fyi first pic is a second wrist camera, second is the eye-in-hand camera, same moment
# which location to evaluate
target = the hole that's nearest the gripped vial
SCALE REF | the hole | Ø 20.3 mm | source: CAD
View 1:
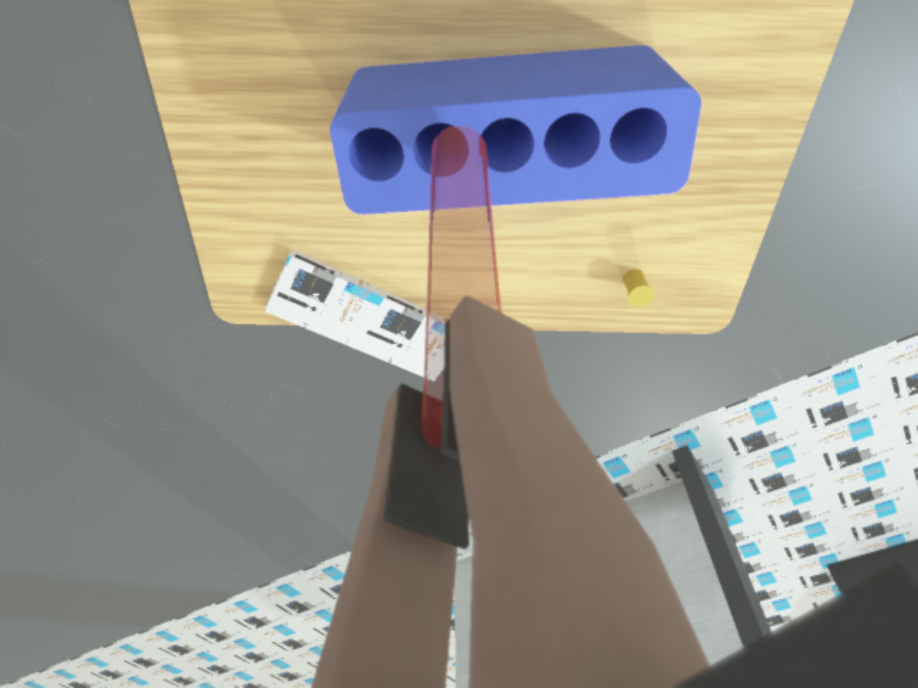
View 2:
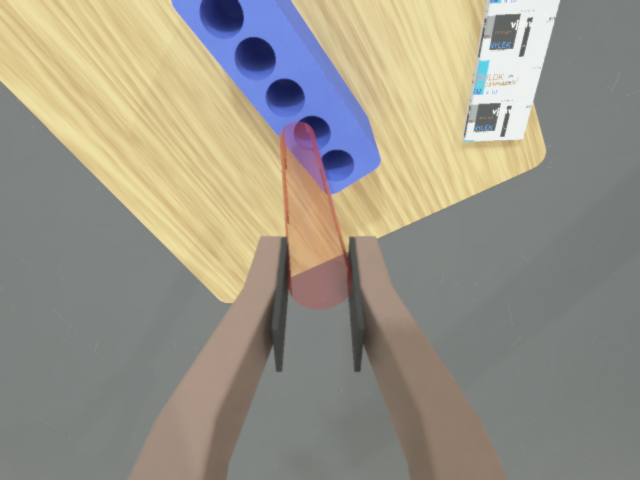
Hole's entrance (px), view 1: (441, 150)
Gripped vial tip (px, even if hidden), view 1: (458, 150)
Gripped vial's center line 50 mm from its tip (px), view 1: (461, 233)
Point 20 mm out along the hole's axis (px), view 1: (439, 172)
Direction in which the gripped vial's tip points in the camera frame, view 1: [-0.01, -0.70, 0.72]
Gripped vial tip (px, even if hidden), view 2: (297, 138)
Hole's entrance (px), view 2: (312, 133)
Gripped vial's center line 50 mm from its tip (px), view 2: (304, 179)
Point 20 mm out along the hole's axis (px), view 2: (312, 149)
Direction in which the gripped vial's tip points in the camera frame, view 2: [-0.10, -0.54, 0.83]
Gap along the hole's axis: 13 mm
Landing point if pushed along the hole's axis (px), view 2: (297, 128)
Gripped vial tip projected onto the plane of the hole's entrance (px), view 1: (458, 136)

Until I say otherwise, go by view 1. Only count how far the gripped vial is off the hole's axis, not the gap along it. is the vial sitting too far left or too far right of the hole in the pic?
too far right

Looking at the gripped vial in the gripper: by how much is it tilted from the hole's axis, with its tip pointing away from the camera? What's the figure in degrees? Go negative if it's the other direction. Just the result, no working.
-5.6

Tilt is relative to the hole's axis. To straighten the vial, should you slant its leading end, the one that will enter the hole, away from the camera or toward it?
away

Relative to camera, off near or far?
Near

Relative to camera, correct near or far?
Far

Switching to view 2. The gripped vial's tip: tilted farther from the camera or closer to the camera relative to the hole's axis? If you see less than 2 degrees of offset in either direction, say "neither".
Farther

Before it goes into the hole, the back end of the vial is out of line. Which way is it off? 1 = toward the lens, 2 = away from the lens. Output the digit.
1
